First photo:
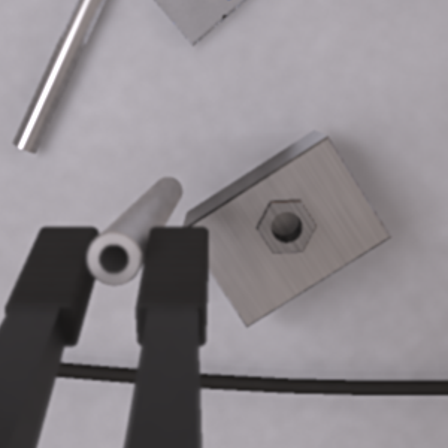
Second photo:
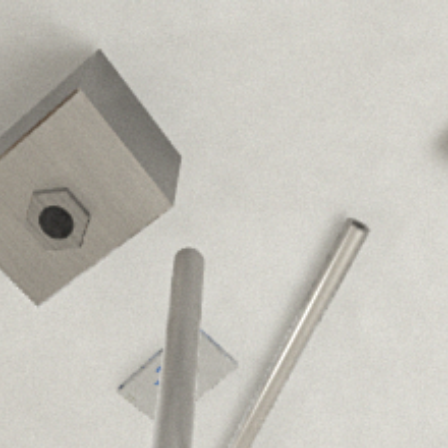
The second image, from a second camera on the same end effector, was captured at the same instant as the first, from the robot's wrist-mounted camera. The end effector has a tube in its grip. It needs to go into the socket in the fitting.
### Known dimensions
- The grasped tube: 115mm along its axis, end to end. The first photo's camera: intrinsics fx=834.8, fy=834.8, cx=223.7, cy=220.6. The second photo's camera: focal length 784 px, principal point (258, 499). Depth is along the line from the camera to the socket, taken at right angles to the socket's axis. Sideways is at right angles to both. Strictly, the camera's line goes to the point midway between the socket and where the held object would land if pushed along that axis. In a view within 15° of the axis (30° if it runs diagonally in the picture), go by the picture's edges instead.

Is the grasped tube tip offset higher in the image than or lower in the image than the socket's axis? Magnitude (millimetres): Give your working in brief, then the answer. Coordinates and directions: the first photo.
Tip at (168, 191), socket at (286, 227)
Gap along the axis ≈ 3.7 mm
Pushed straight in, it lands at (168, 189)
Its miss has a component of 37.7 px toward the top of the picture
Scale that way ≈ 3.32 px/mm
Offset = 37.7 / 3.32 = 11.4 mm
Answer: Higher, 11.4 mm
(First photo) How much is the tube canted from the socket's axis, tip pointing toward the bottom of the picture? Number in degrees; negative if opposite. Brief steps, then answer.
Tip at (168, 191)
50 mm back along its center line: (152, 210)
If it were straight, that would be at (153, 215)
The difference has a component of 5.1 px toward the top of the picture
At about 4.24 px/mm, that's 5.1 / 4.24 = 1.2 mm
Its tail end leans asin(1.2 / 50) = 1° that way, so its tip points toward the bottom of the picture
Answer: 1
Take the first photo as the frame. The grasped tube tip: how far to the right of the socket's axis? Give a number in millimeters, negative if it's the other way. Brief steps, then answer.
Tip at (168, 191), socket at (286, 227)
Gap along the axis ≈ 3.7 mm
Pushed straight in, it lands at (168, 189)
Its miss has a component of 118.0 px to the left
Scale that way ≈ 3.35 px/mm
Offset = 118.0 / 3.35 = 35.2 mm
Answer: -35.2
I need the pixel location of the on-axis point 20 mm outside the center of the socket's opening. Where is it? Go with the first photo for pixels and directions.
(292, 239)
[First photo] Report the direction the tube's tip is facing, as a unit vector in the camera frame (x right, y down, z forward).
[0.01, -0.13, 0.99]
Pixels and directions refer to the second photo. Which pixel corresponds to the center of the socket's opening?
(56, 222)
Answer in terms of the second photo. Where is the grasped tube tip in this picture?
(189, 262)
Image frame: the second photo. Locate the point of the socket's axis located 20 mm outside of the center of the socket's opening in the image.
(42, 255)
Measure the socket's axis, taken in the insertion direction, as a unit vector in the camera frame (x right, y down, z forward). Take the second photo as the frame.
[-0.01, -0.67, 0.74]
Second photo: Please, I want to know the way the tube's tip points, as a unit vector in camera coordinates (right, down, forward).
[-0.02, -0.69, 0.72]
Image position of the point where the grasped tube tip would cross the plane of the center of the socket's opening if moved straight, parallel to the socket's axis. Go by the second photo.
(189, 256)
